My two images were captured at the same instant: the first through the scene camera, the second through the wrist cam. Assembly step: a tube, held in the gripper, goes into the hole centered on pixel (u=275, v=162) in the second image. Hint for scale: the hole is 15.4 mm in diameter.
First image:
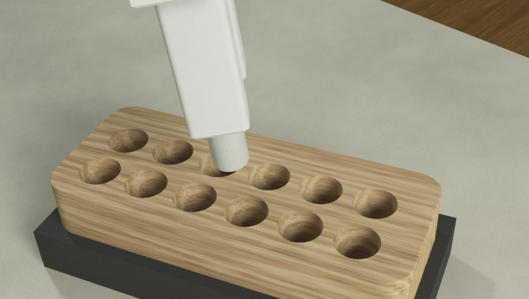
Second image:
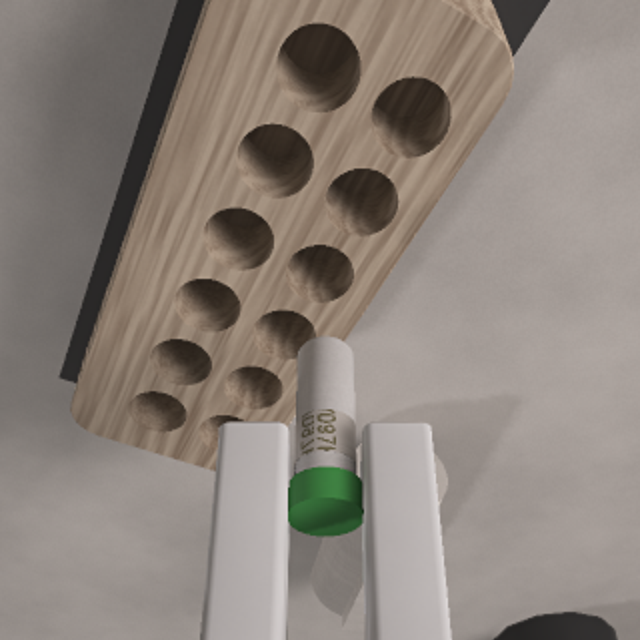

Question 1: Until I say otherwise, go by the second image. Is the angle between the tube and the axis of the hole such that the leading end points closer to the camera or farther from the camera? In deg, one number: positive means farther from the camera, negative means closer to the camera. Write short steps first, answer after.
Leading end at (325, 353)
30 mm back along its center line: (325, 473)
If it were straight, that would be at (326, 462)
The difference has a component of 11.9 px farther from the camera
At about 3.5 px/mm, that's 11.9 / 3.5 = 3.4 mm
Its tail end leans asin(3.4 / 30) = 7° that way, so its leading end points closer to the camera
Final answer: -7

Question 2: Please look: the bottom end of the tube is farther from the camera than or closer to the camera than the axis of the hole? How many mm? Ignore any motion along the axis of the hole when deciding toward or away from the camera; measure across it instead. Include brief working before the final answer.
The second image: leading end at (325, 353), hole at (275, 162)
The first image: leading end at (231, 161), hole at (320, 189)
Let g be the gap along the axis, d the offset away from the second image's camera, and s the offset to the right in the second image
s ≈ 11.3 mm
In the second image it looks 35.7 mm out along the axis: 0.47 g + 0.88 d - 0.07 s = 35.7
In the first image it looks 8.4 mm out along the axis: 0.75 g - 0.05 d - 0.66 s = 8.4
Solving: g = 23.1 mm, d = 29.1 mm
Final answer: 29.1 mm farther
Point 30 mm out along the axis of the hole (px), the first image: (321, 119)
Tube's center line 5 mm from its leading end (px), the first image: (228, 148)
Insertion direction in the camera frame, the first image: [0.03, 0.79, 0.62]
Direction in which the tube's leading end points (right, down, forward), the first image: [0.15, 0.78, 0.61]
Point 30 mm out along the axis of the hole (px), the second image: (268, 250)
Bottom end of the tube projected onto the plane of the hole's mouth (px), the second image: (325, 287)
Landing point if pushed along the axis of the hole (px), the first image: (235, 213)

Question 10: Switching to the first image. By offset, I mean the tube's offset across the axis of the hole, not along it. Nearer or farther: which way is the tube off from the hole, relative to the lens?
Nearer

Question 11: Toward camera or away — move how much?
11.3 mm away from the camera.
